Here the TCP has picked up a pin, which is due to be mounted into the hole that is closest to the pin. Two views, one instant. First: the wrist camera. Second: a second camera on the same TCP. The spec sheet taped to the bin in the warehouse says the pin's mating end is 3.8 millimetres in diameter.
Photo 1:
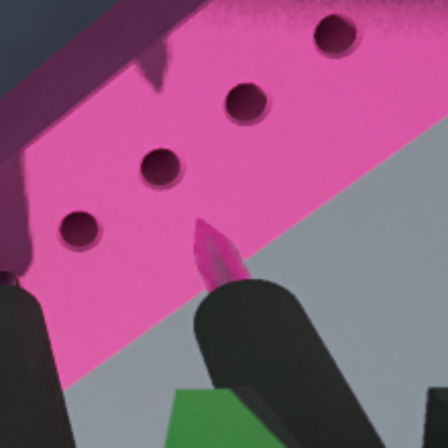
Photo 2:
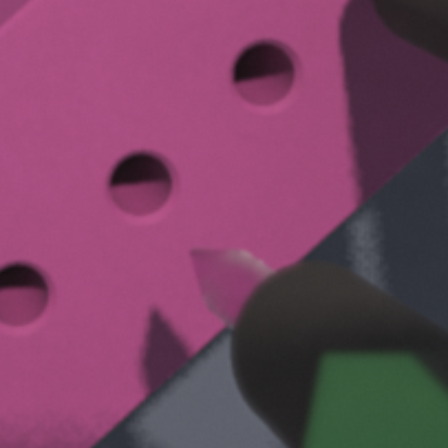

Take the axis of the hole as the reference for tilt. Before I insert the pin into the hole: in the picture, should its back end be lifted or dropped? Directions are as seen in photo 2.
Dropped

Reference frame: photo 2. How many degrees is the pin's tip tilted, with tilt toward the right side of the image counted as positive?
-4°

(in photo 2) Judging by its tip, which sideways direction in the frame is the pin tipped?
Left

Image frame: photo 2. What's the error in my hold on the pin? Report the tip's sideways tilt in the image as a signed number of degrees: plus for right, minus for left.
-4°
